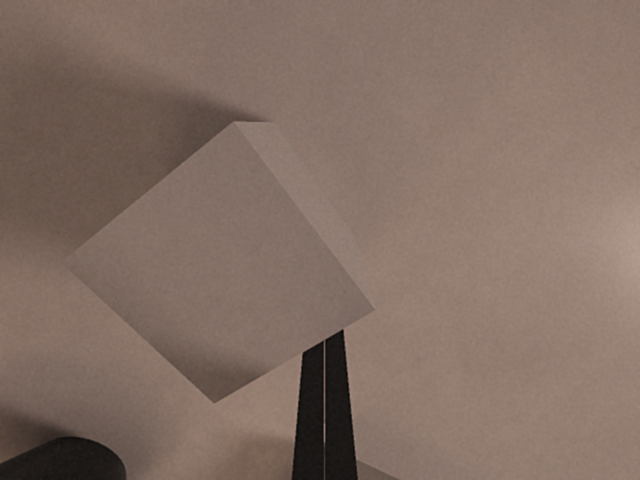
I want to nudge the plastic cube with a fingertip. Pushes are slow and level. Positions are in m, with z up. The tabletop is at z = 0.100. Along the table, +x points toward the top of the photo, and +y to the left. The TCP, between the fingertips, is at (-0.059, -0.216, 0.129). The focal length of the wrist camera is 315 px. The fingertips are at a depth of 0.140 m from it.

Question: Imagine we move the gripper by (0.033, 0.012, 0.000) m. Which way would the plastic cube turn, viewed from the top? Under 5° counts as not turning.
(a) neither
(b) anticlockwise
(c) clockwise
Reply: b

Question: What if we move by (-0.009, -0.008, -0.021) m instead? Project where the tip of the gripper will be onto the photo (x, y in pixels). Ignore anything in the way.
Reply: (339, 325)
